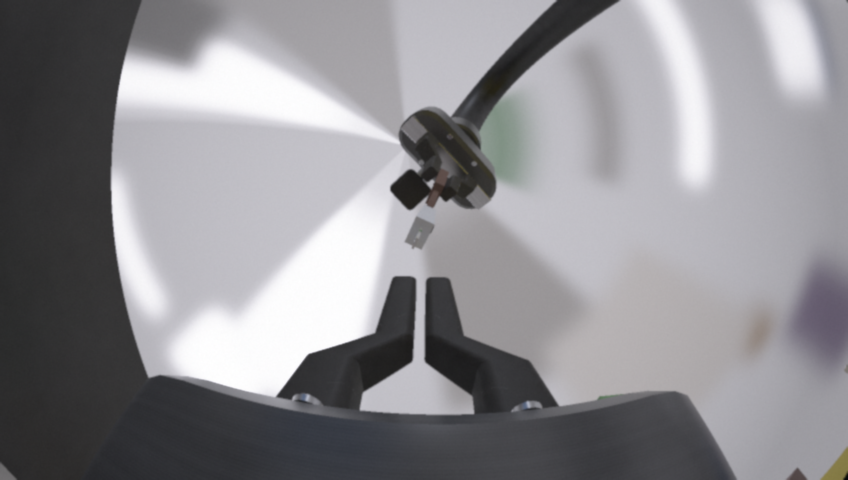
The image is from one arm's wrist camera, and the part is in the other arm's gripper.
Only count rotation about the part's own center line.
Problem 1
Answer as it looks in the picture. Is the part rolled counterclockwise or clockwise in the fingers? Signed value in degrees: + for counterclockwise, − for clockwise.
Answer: +23
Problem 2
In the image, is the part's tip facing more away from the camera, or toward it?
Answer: toward
